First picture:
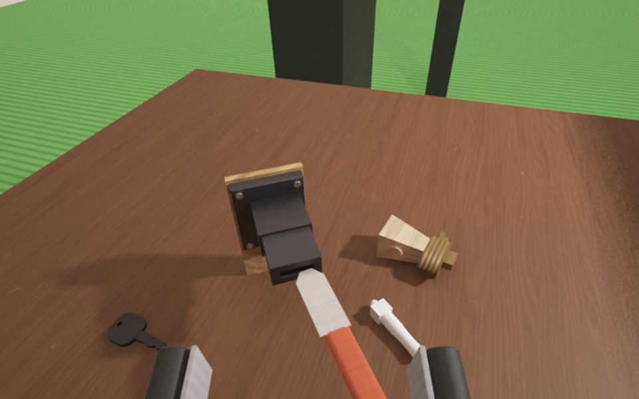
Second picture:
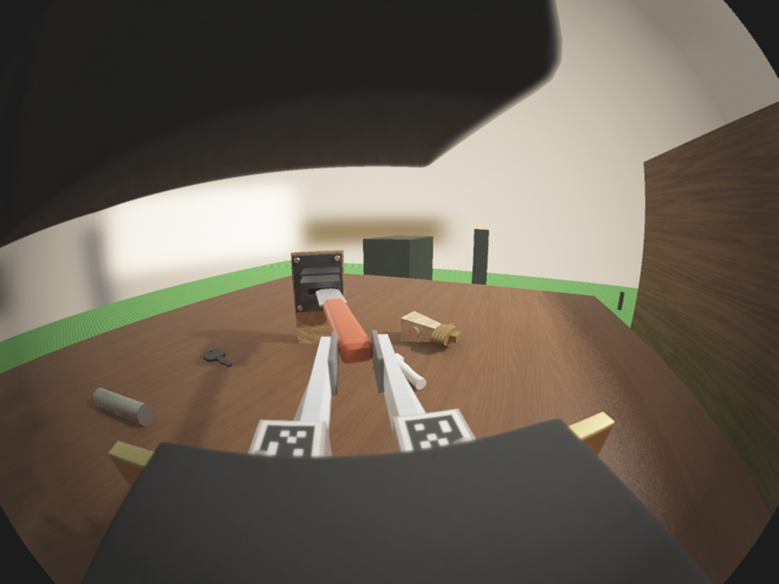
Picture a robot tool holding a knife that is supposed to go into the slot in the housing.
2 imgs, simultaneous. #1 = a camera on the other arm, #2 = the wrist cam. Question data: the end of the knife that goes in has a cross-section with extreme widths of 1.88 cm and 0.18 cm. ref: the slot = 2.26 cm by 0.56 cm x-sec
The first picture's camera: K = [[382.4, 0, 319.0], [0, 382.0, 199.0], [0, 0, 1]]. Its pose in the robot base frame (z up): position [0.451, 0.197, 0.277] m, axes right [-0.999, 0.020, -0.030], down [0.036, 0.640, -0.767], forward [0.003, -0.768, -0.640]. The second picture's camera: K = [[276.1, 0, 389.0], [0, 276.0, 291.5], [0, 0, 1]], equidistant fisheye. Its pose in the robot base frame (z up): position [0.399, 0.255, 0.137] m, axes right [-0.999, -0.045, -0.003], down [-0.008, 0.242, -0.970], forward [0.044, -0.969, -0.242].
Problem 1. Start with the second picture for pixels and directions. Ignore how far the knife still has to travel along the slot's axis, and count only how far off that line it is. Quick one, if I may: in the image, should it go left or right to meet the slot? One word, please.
left
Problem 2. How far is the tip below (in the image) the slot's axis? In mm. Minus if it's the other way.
-2.0
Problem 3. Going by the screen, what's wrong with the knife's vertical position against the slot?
It's high
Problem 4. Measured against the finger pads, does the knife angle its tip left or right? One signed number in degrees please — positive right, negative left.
-11
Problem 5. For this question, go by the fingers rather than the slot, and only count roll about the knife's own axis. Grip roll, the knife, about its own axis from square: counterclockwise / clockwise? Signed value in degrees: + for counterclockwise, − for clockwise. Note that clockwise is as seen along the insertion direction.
0
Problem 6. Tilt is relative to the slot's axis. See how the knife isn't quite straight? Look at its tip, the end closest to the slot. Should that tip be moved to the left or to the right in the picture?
Right
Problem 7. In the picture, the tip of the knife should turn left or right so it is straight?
right
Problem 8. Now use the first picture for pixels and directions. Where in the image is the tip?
(305, 270)
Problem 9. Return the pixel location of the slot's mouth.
(297, 271)
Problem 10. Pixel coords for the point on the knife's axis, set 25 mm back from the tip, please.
(320, 300)
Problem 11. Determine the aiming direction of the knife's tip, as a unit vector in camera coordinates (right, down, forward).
[-0.38, -0.58, 0.72]
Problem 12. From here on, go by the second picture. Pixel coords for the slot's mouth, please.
(320, 291)
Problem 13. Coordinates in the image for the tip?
(326, 289)
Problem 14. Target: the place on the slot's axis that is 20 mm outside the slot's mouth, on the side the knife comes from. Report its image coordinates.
(320, 297)
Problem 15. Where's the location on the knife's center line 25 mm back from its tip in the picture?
(329, 296)
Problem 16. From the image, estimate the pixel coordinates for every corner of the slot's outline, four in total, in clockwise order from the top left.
(307, 289), (333, 287), (333, 293), (307, 295)
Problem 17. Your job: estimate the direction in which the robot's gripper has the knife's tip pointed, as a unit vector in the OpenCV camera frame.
[-0.32, -0.22, 0.92]
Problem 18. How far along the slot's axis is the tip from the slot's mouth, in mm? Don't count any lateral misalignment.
2.9 mm
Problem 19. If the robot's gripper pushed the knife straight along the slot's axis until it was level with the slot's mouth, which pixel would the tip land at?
(326, 288)
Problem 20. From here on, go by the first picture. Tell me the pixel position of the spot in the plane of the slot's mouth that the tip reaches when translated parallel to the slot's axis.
(304, 267)
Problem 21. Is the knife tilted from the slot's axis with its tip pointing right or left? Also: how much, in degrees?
6 degrees left
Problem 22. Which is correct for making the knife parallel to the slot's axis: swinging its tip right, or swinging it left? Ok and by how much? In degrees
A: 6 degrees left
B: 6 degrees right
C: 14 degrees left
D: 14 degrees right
B
